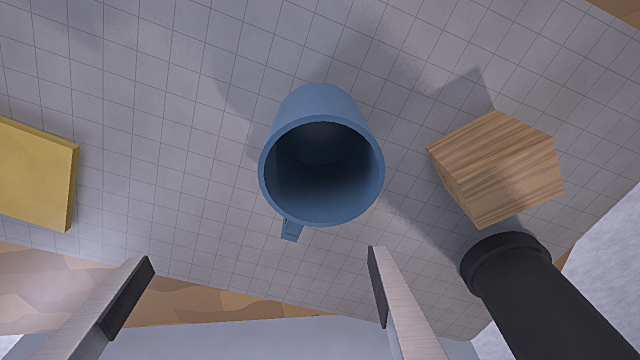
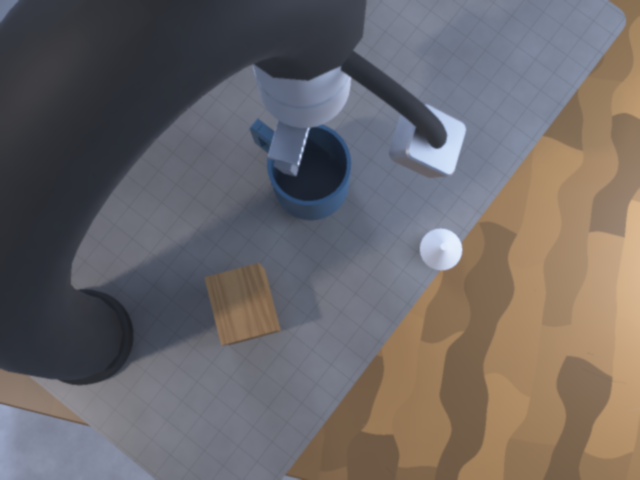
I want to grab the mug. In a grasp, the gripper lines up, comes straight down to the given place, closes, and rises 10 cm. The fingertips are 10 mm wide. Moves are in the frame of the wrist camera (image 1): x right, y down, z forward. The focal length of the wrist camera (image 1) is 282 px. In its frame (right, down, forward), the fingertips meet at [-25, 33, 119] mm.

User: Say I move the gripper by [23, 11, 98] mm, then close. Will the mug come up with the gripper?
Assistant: No.

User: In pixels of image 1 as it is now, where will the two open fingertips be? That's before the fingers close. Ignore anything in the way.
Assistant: [257, 240] and [375, 234]

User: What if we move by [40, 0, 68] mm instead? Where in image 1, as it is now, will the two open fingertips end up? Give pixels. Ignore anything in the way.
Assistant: [273, 233] and [410, 227]
